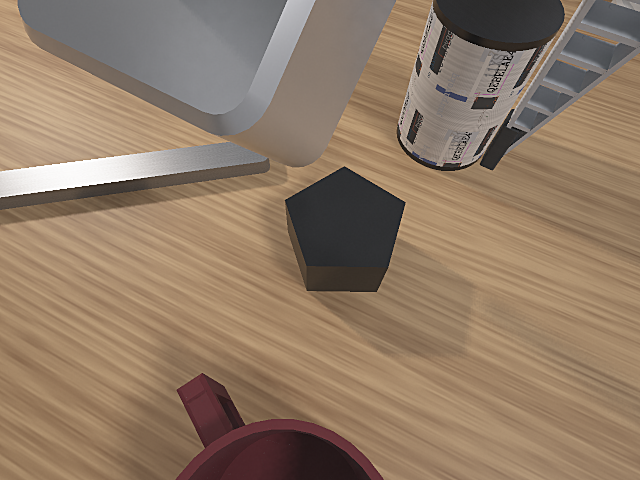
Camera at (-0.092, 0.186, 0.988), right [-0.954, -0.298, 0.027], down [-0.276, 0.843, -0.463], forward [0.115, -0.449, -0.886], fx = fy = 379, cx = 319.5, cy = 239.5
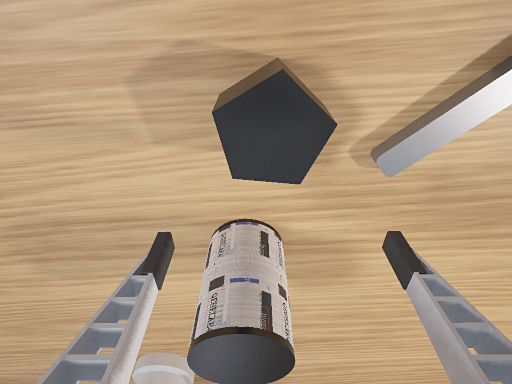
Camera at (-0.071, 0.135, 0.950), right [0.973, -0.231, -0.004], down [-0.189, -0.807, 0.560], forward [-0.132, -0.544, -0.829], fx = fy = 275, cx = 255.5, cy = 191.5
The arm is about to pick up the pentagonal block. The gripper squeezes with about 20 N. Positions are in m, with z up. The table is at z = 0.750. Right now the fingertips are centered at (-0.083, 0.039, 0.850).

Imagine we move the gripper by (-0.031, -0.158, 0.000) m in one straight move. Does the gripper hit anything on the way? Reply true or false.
true

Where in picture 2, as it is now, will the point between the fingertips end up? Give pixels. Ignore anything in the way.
(276, 381)

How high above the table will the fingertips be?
0.100 m

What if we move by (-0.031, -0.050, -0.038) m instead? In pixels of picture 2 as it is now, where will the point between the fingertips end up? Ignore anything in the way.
(246, 259)

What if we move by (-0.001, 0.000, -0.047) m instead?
(271, 188)
